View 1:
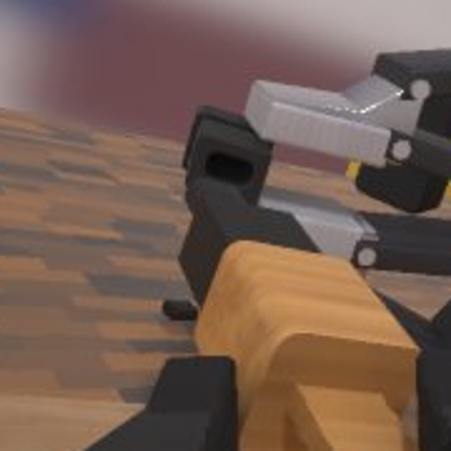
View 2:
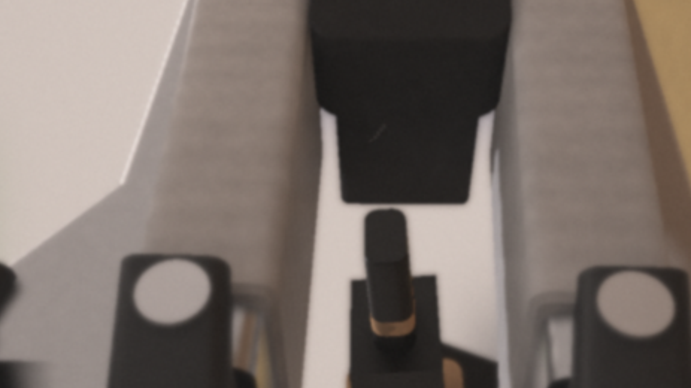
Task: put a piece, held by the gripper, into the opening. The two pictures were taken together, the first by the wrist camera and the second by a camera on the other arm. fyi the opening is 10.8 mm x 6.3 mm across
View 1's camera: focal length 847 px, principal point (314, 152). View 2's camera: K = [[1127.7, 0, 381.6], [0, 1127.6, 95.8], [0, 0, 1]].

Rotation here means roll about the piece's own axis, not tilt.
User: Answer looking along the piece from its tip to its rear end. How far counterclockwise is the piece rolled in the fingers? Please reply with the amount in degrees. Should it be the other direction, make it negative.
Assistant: 24

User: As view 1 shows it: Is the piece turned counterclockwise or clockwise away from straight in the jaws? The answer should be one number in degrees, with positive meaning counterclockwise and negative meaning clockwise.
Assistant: -24

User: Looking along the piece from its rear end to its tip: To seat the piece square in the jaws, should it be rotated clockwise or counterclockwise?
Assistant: Counterclockwise
